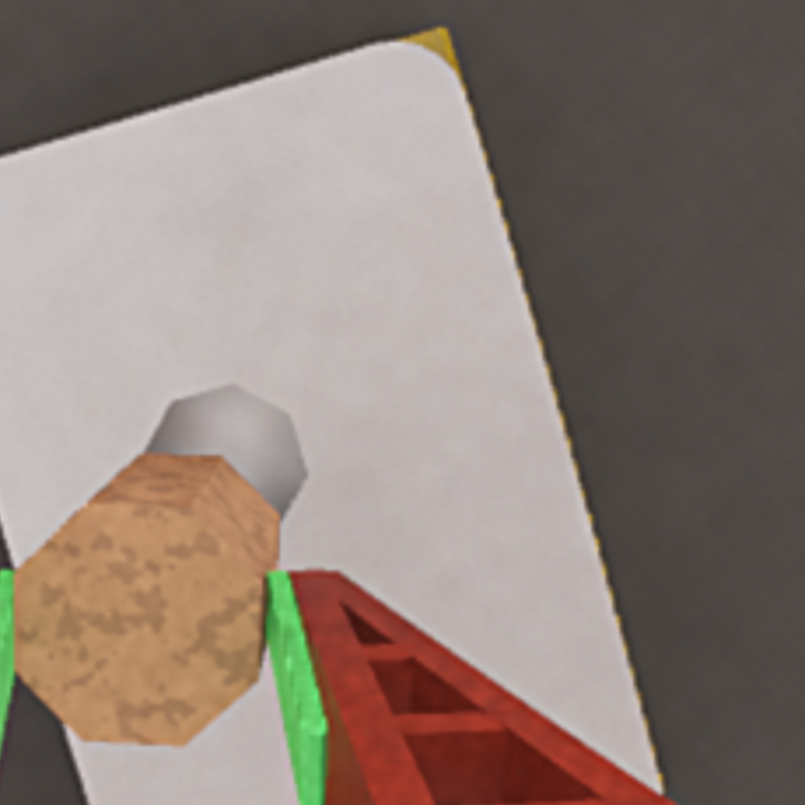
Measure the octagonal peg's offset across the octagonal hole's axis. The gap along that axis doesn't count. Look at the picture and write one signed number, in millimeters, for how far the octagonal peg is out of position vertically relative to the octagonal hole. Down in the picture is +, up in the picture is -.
-1 mm
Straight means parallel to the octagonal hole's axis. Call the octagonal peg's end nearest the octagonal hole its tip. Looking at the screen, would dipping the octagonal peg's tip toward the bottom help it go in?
No
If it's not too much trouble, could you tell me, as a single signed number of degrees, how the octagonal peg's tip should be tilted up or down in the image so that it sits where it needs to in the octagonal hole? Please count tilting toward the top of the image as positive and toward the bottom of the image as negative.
+3°
